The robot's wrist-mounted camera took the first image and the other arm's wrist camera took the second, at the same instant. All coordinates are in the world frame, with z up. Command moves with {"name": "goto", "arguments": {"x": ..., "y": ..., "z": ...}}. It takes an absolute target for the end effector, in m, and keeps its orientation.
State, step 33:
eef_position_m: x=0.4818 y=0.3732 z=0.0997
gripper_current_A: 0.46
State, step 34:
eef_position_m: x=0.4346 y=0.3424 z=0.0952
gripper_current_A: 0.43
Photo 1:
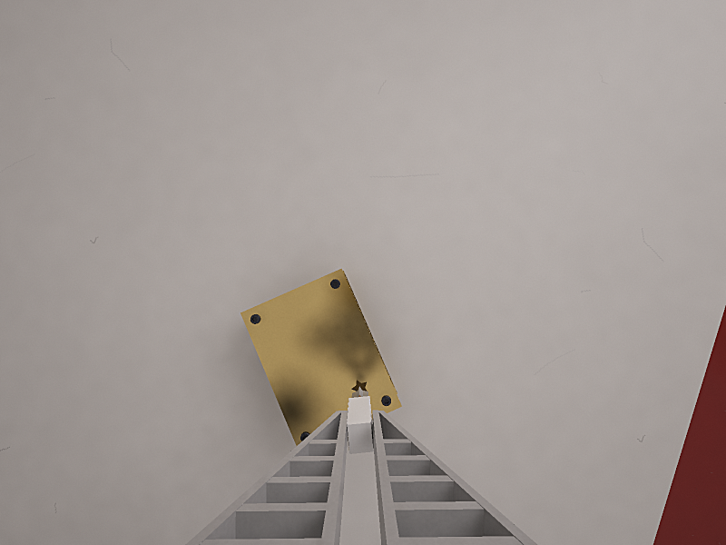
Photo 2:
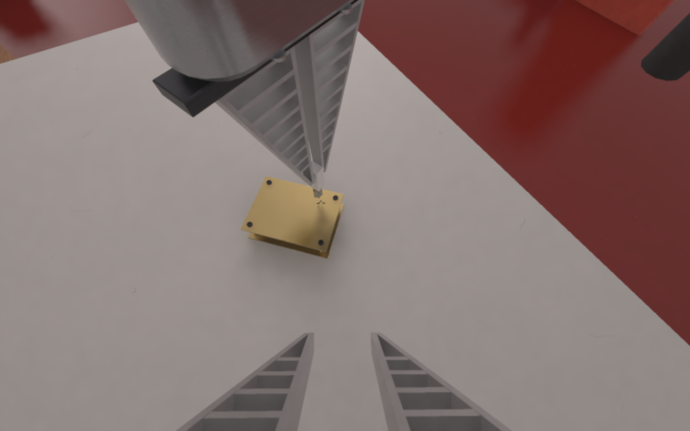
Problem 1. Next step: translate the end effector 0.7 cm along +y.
{"name": "goto", "arguments": {"x": 0.4346, "y": 0.3494, "z": 0.0952}}
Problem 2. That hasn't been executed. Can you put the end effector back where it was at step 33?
{"name": "goto", "arguments": {"x": 0.4818, "y": 0.3732, "z": 0.0997}}
